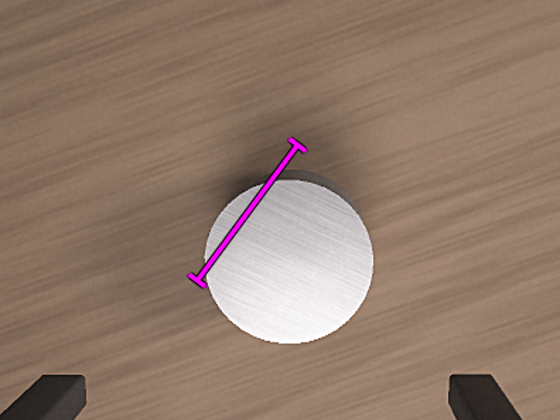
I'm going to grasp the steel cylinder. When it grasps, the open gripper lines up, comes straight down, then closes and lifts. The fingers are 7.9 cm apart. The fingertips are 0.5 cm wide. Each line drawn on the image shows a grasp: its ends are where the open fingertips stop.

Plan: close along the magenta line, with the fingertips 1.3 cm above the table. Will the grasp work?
No
